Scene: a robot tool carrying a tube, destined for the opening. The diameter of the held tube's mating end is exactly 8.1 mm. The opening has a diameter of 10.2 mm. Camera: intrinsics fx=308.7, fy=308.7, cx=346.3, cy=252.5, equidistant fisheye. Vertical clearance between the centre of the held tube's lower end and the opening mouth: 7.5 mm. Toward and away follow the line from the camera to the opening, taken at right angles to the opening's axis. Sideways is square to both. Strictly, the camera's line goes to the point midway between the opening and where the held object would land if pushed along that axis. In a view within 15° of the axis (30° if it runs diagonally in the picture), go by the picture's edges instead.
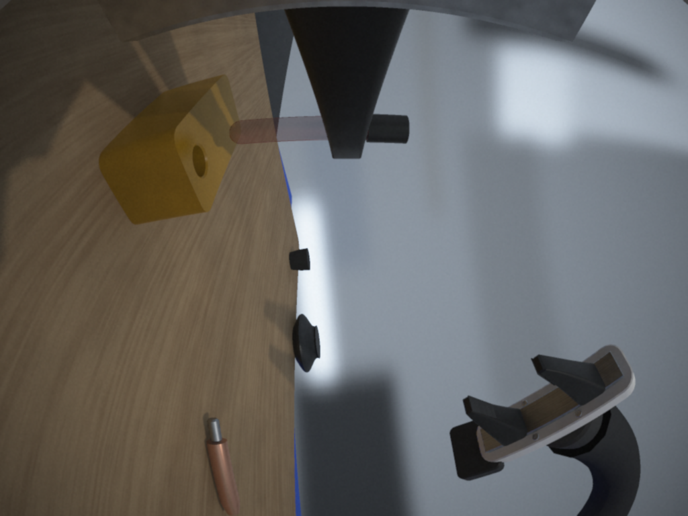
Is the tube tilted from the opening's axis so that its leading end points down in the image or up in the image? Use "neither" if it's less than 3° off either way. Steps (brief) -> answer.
Leading end at (229, 133)
50 mm back along its center line: (380, 128)
If it were straight, that would be at (380, 113)
The difference has a component of 15.1 px down in the image
At about 2.99 px/mm, that's 15.1 / 2.99 = 5.1 mm
Its rear end leans asin(5.1 / 50) = 6° that way, so its leading end points up in the image
Answer: up
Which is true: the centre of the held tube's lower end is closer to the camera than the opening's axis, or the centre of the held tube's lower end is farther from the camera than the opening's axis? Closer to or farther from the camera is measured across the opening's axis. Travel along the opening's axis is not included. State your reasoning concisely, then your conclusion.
Leading end at (229, 133), opening at (200, 160)
Gap along the axis ≈ 7.5 mm
Pushed straight in, it lands at (209, 137)
Its miss has a component of 12.9 px farther from the camera
Scale that way ≈ 1.19 px/mm
Offset = 12.9 / 1.19 = 10.8 mm
Answer: farther
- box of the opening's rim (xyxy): [193, 145, 207, 176]
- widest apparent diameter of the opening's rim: 32 px
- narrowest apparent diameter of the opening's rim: 13 px
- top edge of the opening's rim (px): (197, 144)
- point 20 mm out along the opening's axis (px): (261, 149)
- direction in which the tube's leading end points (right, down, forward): [-1.00, 0.02, -0.05]
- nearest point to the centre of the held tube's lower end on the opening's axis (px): (222, 156)
